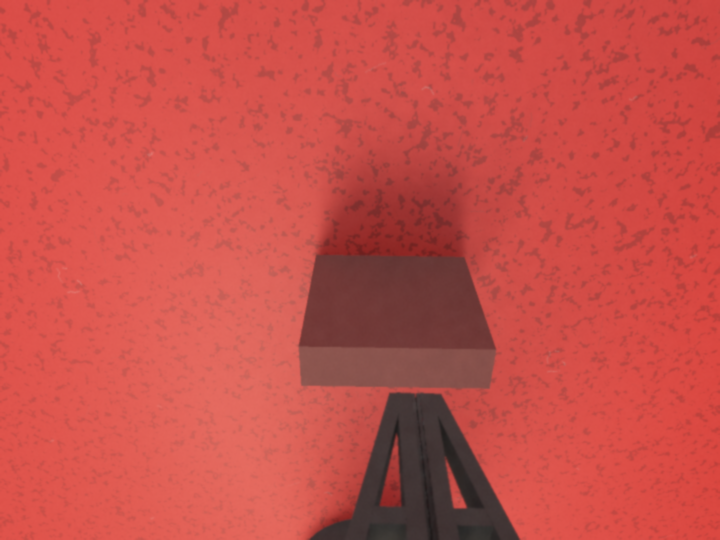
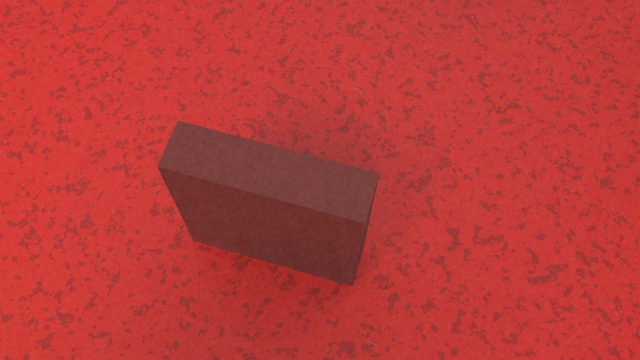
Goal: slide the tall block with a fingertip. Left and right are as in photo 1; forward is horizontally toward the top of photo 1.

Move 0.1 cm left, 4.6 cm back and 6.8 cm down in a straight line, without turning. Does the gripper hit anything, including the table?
Yes.
